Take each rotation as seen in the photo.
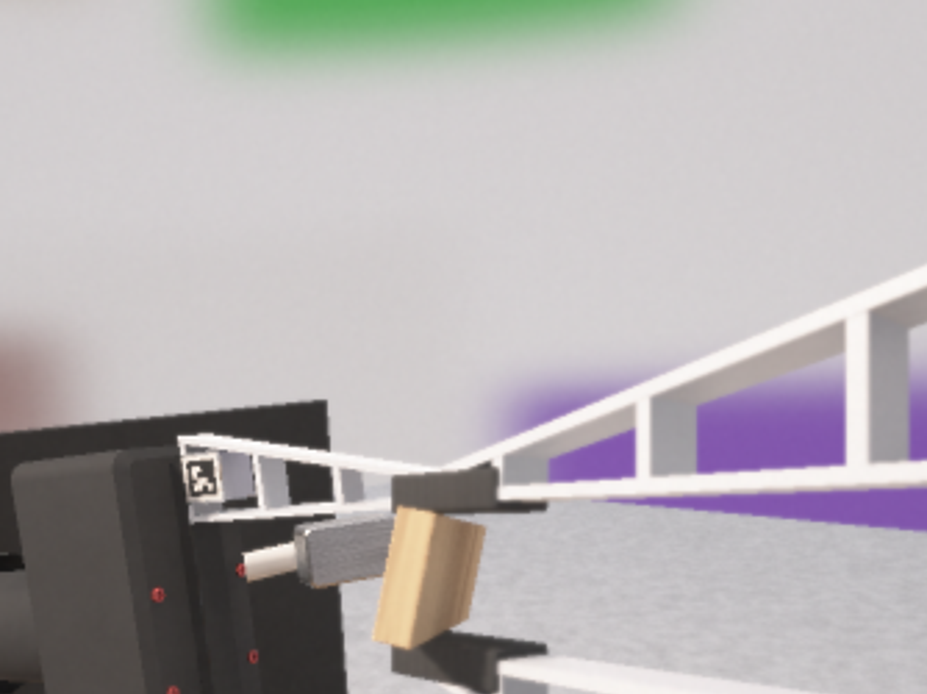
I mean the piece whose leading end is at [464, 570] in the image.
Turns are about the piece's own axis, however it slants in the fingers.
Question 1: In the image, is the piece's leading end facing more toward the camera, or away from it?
Away
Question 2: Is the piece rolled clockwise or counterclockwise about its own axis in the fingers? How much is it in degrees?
11° clockwise
